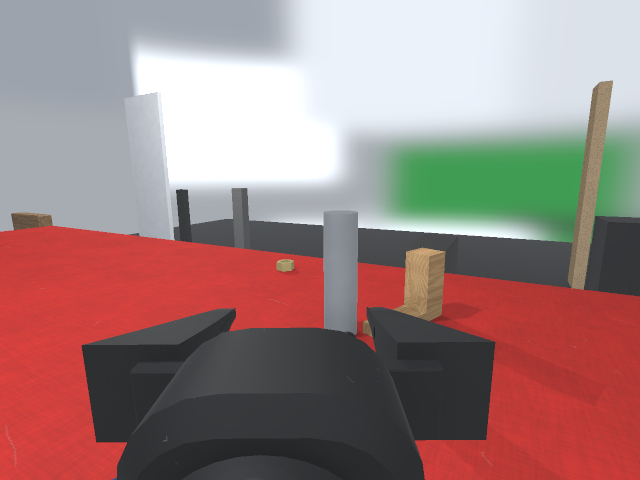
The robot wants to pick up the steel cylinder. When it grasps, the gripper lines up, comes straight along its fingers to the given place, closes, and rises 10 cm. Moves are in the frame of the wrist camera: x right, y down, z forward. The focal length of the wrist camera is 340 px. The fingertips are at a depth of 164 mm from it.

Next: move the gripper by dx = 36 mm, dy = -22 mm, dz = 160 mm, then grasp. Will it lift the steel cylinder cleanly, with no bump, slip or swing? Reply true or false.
true

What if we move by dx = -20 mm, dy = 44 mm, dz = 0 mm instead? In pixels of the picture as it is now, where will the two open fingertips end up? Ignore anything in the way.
(194, 402) and (324, 401)

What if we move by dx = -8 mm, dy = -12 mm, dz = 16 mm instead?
(227, 282) and (346, 281)

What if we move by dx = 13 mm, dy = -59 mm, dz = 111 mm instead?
(285, 210) and (363, 209)

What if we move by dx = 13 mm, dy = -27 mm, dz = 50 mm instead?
(276, 253) and (376, 252)

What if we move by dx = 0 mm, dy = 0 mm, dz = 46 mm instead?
(254, 296) and (356, 295)

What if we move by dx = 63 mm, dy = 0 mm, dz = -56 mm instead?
(389, 350) and (589, 348)

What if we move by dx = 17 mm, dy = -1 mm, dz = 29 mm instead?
(278, 299) and (389, 298)

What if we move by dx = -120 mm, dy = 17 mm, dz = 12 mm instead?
(10, 340) and (131, 339)
